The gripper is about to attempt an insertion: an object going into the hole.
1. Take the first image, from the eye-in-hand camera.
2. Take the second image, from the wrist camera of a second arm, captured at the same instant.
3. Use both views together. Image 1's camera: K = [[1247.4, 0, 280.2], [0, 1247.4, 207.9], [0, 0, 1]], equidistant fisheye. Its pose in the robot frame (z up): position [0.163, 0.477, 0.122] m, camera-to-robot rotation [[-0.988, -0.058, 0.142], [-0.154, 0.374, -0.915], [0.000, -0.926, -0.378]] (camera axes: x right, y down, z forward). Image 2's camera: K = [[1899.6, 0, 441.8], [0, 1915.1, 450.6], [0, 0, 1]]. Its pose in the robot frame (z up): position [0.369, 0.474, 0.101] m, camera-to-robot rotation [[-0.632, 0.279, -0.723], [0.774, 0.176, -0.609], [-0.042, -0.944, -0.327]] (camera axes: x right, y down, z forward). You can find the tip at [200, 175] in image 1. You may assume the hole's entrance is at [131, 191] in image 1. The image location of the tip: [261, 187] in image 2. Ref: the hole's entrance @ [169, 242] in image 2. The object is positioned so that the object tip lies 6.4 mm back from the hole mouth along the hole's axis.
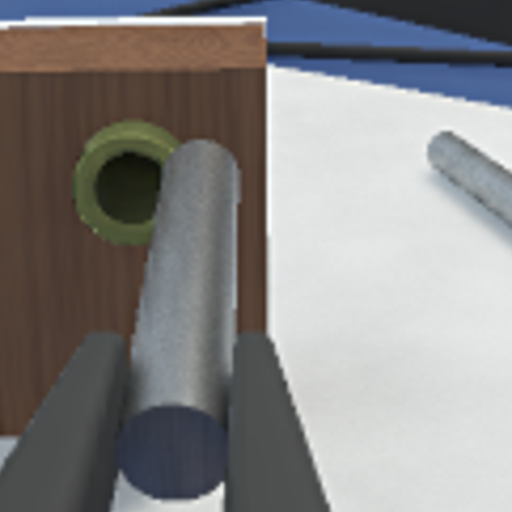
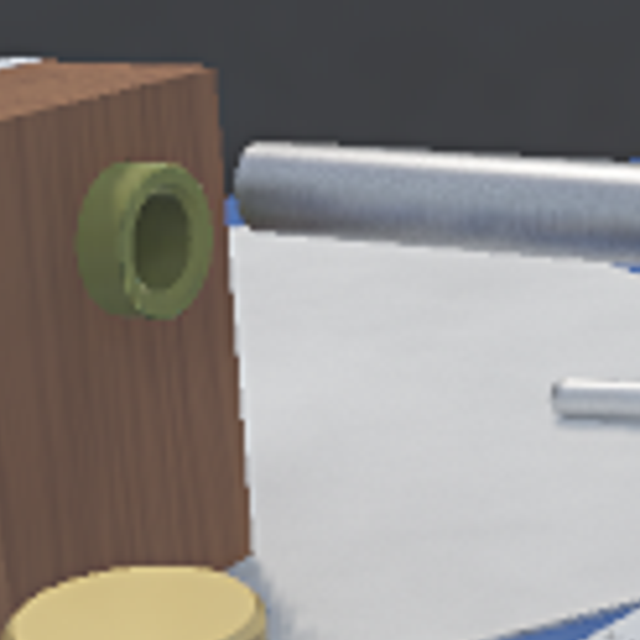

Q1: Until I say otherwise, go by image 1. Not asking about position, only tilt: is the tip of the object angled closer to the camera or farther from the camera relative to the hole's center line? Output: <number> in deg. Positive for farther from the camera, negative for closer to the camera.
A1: 0
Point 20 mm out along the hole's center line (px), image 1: [119, 243]
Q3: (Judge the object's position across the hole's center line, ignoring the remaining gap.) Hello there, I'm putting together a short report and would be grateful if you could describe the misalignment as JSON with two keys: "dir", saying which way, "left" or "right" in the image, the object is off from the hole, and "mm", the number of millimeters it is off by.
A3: {"dir": "right", "mm": 10.2}
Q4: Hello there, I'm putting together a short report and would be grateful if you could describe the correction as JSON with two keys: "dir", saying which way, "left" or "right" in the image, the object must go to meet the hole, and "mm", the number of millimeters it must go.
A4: {"dir": "left", "mm": 10.2}
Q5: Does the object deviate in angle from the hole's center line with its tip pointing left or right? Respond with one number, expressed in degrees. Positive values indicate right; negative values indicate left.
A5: 0
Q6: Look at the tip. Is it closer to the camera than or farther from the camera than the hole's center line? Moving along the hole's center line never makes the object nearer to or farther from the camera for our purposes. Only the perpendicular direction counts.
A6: Closer
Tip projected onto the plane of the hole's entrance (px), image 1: [202, 161]
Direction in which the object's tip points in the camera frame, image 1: [-0.02, -0.38, 0.93]
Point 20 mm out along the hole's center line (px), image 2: [305, 255]
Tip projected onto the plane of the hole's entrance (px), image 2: [219, 184]
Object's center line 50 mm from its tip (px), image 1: [185, 331]
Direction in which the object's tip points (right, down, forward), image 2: [-0.87, -0.12, 0.47]
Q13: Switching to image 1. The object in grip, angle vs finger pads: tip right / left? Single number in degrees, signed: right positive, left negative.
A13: -1
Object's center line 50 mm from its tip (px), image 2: [628, 213]
